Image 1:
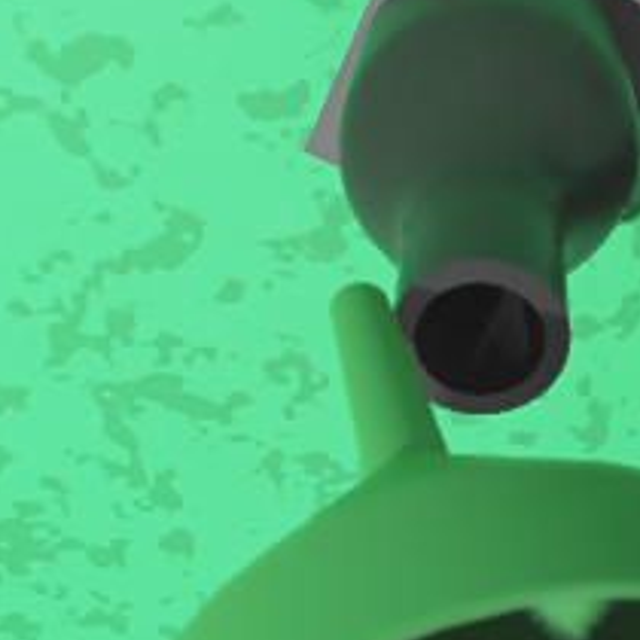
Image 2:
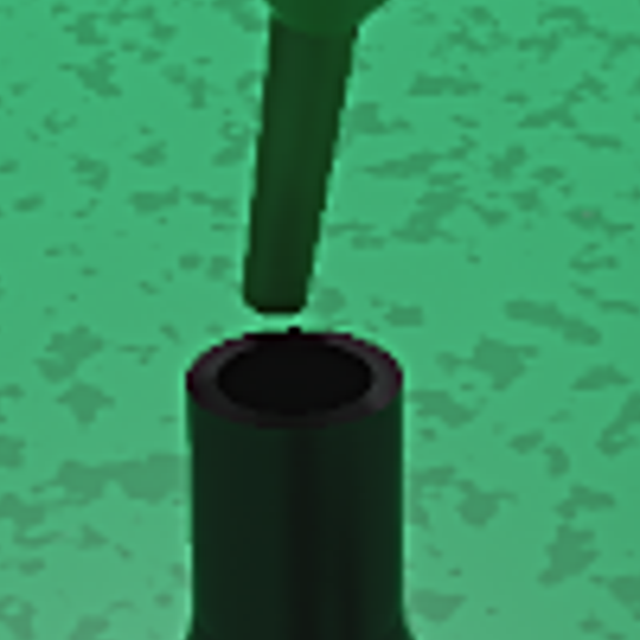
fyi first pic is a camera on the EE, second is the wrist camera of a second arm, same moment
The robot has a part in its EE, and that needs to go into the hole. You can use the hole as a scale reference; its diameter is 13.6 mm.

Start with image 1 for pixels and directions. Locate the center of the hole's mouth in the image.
[479, 340]
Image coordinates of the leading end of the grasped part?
[359, 309]
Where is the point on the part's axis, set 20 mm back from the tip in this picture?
[393, 420]
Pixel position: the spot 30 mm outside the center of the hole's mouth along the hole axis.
[471, 533]
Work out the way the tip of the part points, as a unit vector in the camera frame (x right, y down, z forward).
[-0.20, -0.59, 0.78]
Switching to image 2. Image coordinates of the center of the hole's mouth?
[294, 376]
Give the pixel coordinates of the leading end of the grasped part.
[274, 296]
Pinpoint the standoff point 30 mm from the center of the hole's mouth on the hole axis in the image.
[289, 45]
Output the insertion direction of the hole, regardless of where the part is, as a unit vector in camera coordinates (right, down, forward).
[0.01, 0.93, 0.36]
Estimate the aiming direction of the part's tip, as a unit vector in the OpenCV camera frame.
[-0.13, 0.83, 0.54]
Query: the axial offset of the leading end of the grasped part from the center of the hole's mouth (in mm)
1.5
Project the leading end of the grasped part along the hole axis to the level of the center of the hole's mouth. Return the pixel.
[274, 311]
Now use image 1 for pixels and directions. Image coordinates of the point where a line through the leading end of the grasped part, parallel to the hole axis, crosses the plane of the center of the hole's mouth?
[361, 301]
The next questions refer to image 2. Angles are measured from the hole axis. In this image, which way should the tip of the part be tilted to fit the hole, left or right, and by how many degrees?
Right, 8 degrees
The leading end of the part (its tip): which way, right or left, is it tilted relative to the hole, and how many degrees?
Left, 8°
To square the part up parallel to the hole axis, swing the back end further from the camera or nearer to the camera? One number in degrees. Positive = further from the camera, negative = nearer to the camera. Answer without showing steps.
12
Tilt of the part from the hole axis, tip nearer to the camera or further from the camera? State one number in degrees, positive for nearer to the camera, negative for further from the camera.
-12
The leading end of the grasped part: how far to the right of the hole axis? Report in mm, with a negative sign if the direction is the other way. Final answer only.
-1.7
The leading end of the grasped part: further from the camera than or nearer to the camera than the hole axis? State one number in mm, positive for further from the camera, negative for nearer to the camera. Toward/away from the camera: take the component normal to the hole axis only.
12.6
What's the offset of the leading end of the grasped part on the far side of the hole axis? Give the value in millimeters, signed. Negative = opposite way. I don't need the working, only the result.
12.6
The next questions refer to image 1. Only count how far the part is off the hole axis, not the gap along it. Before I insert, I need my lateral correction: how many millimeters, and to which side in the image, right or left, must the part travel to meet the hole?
12.4 mm, right
